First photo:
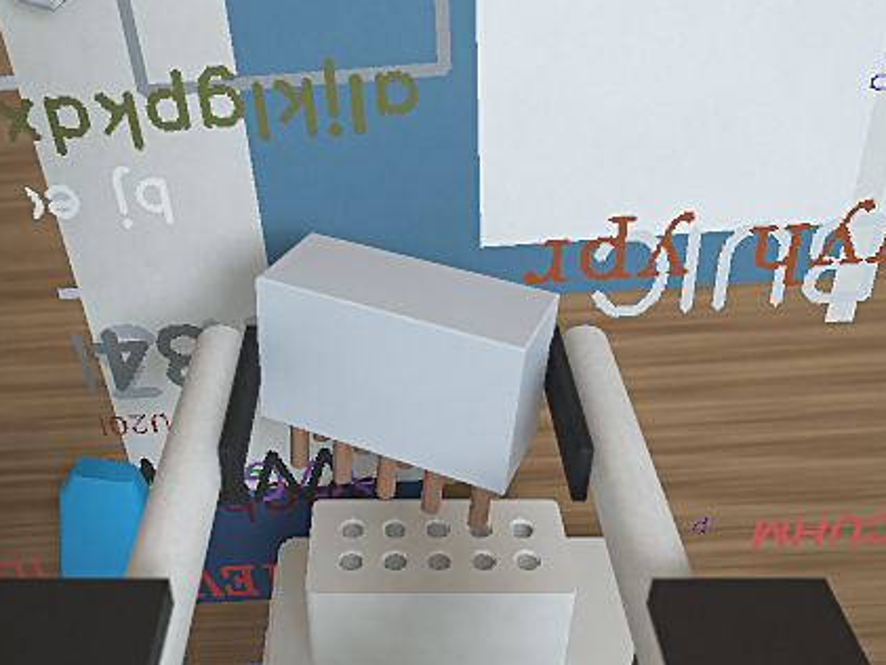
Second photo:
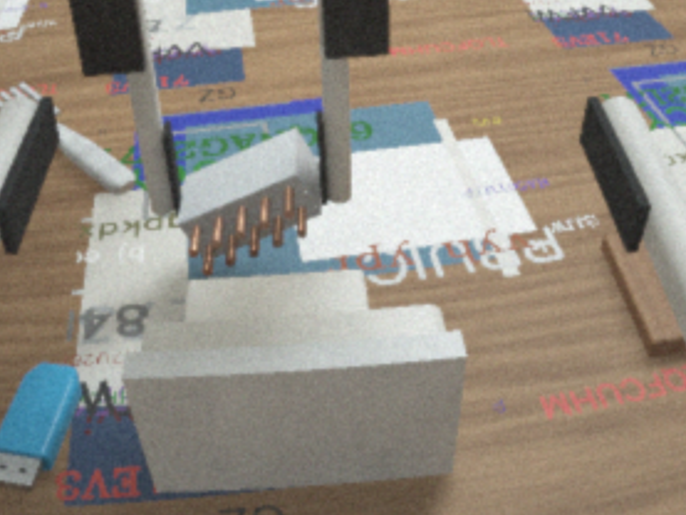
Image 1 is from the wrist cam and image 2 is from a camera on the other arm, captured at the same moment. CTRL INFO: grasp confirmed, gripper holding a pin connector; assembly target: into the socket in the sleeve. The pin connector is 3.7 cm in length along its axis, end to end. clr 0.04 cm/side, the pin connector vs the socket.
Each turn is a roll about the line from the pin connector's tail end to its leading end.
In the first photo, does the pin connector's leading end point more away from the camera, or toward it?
Away

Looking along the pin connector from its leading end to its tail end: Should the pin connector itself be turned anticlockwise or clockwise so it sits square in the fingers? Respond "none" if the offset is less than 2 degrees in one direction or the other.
Clockwise

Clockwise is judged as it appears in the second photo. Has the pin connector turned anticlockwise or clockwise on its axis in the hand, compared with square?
Anticlockwise

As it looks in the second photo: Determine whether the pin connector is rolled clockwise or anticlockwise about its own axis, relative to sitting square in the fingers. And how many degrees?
Anticlockwise, 24 degrees
